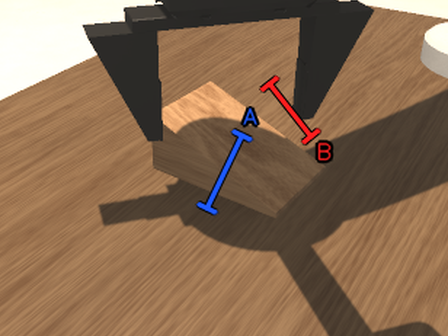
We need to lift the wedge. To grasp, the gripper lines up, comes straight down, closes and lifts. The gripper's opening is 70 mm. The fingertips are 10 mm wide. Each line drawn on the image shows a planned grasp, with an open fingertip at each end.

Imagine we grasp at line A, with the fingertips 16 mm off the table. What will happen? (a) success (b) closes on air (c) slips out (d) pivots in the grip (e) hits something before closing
e
